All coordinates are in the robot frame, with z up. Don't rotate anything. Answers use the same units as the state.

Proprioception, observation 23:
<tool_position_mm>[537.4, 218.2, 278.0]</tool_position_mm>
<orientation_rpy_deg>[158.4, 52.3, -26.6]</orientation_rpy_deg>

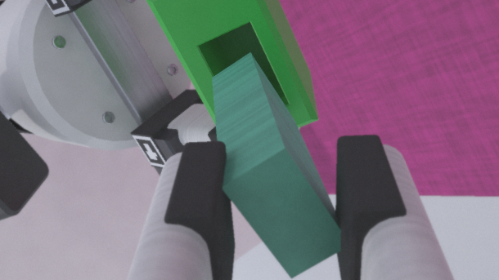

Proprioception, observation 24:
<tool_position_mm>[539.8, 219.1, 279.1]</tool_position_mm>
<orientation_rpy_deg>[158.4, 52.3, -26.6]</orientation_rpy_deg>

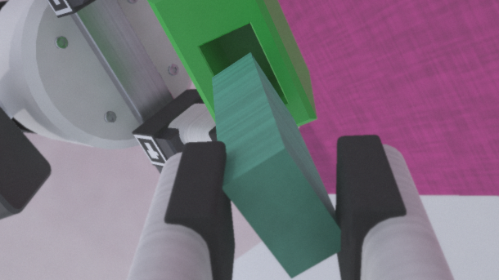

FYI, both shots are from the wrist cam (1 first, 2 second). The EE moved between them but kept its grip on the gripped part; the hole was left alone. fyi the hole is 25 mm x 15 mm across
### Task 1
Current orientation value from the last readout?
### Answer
[158.4, 52.3, -26.6]
